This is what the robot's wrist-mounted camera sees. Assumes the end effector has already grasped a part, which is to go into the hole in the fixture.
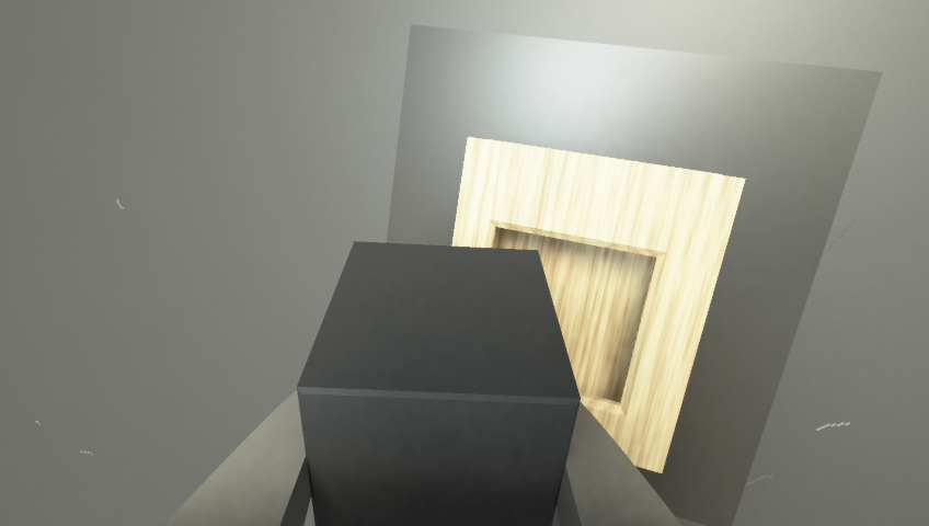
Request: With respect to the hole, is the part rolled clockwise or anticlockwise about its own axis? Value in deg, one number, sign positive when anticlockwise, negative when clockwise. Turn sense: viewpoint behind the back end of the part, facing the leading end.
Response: 3.1
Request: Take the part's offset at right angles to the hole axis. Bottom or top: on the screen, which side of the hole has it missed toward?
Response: top
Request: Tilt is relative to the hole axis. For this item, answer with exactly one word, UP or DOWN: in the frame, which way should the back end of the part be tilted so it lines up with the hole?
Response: UP
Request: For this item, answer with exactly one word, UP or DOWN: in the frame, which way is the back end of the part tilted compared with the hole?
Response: DOWN
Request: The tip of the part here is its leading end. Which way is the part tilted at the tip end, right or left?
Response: Left
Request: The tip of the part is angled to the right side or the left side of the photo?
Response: It is angled to the left side.
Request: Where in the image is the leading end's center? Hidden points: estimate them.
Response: [443, 319]
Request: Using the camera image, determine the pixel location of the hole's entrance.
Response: [557, 318]
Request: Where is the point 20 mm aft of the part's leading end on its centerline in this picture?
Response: [440, 372]
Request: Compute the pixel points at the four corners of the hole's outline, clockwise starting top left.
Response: [494, 227], [657, 258], [620, 408], [470, 369]
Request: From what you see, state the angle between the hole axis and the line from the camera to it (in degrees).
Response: 18.3
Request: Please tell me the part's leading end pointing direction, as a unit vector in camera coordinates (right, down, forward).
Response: [0.00, -0.49, 0.87]
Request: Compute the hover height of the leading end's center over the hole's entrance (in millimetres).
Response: 21
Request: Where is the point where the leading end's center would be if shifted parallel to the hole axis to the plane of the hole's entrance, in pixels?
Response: [464, 297]
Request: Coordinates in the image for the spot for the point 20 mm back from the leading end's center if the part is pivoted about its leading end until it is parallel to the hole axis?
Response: [415, 347]
